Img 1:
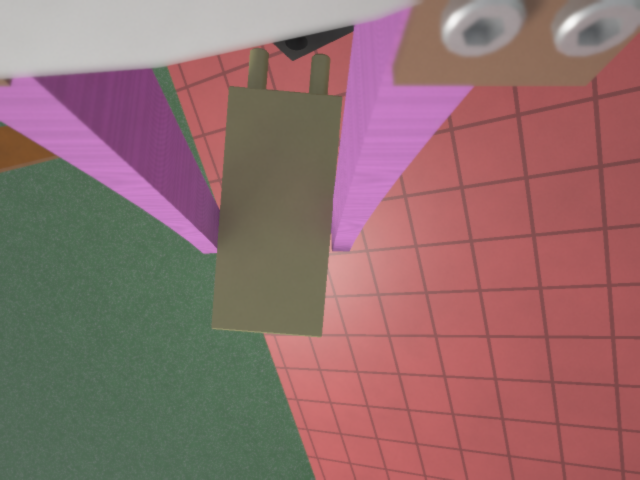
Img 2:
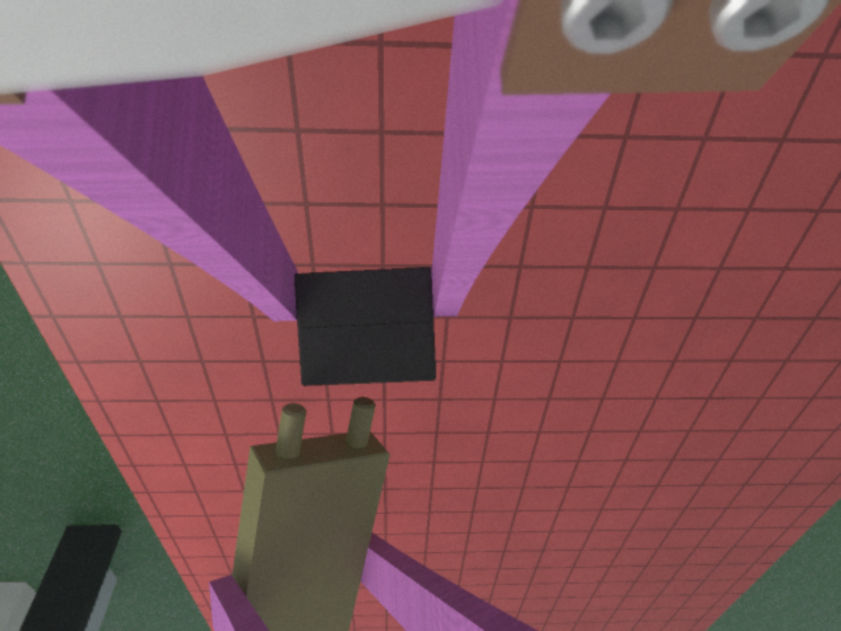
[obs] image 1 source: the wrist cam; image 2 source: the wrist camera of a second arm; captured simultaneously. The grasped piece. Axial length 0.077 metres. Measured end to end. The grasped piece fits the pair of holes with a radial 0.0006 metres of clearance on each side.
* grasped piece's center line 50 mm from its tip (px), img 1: (276, 233)
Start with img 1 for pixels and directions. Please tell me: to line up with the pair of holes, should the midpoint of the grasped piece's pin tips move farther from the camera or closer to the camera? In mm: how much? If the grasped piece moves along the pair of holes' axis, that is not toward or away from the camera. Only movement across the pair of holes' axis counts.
closer, 3 mm
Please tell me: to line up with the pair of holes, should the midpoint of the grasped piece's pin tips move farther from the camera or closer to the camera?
closer
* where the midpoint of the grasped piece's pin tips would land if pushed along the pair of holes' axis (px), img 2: (329, 381)
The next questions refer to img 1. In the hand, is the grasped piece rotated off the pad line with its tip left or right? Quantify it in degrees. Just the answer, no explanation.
right, 5°
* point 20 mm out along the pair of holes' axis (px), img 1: (323, 92)
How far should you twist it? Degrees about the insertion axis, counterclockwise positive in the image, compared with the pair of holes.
+35
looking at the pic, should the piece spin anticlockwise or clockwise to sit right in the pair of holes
anticlockwise
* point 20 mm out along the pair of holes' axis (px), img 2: (376, 464)
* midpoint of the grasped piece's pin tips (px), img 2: (331, 404)
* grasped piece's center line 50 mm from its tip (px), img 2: (298, 579)
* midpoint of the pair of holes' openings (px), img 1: (321, 29)
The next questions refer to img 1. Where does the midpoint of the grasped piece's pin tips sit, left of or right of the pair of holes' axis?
left
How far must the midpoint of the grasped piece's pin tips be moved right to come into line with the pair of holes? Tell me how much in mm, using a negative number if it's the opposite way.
9
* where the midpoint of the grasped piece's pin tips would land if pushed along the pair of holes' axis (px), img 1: (290, 38)
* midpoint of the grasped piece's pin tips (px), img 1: (290, 53)
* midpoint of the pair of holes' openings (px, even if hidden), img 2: (371, 378)
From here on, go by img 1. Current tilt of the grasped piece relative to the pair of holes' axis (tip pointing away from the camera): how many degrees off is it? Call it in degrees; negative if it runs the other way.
-19
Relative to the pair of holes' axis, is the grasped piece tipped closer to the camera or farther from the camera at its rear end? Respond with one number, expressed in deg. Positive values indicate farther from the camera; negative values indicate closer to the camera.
19
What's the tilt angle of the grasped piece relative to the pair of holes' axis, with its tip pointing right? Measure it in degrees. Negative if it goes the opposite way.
6
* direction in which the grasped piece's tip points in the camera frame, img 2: [0.22, -0.93, -0.31]
